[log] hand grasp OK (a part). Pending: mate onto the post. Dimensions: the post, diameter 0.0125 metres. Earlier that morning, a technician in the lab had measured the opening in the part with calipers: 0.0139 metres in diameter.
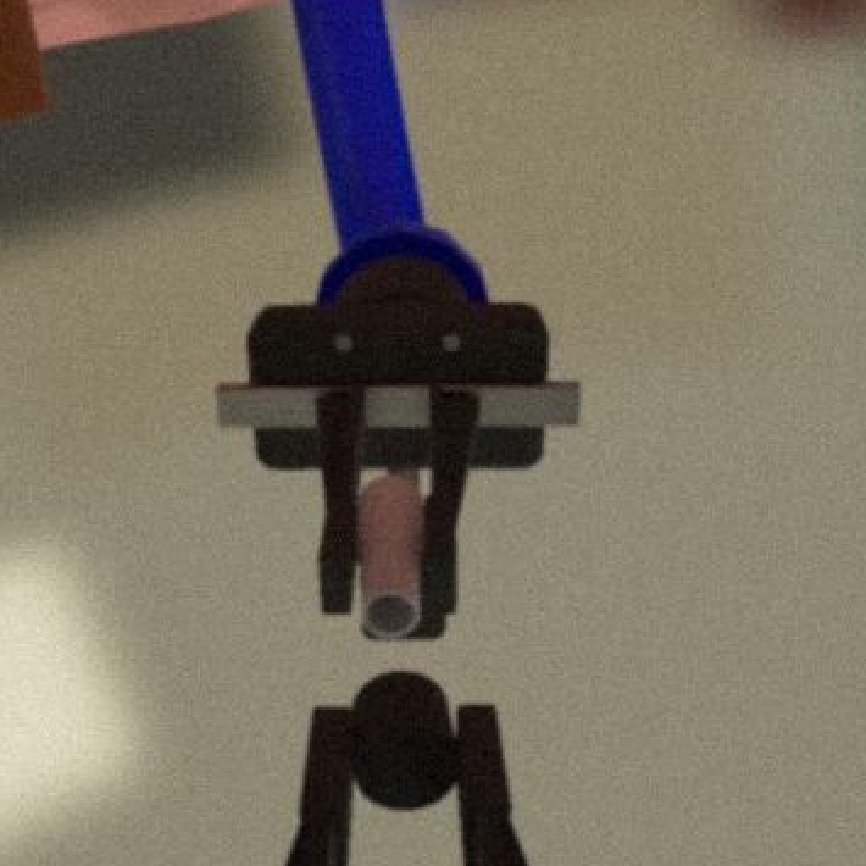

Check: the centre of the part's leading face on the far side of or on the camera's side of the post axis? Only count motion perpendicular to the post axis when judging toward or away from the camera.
Far side
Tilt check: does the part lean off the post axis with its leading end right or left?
Left
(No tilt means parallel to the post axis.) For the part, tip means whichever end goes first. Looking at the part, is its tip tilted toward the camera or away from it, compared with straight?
away
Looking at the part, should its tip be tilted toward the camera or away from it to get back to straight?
toward
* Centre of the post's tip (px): (390, 614)
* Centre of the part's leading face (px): (399, 711)
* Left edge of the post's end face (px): (360, 614)
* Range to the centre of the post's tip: 19.5 cm
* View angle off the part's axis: 33°
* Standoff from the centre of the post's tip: 27.4 mm
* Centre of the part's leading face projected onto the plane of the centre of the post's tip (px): (399, 625)
